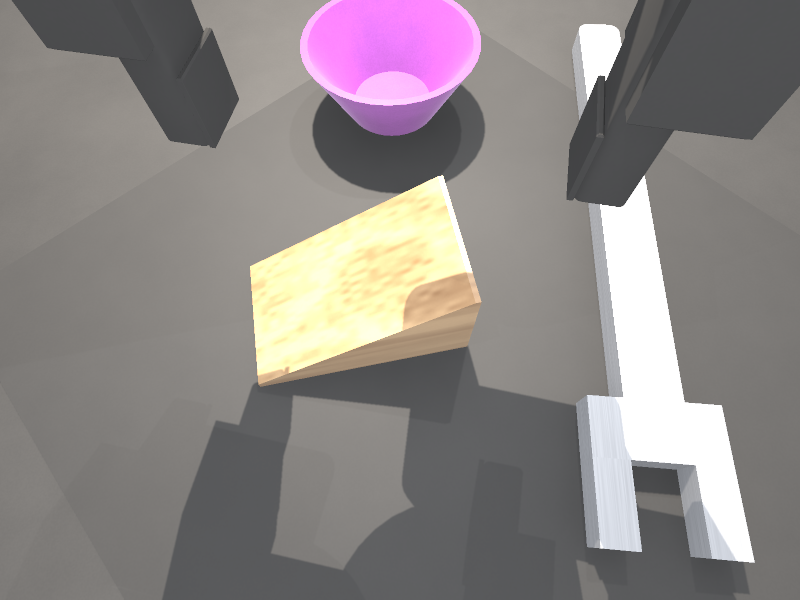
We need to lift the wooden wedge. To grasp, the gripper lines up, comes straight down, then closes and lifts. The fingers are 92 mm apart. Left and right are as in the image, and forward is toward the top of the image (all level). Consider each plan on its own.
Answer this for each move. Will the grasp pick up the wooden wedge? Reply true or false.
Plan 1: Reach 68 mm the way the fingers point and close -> false
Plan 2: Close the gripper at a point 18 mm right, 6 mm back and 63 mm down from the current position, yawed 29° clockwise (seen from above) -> false
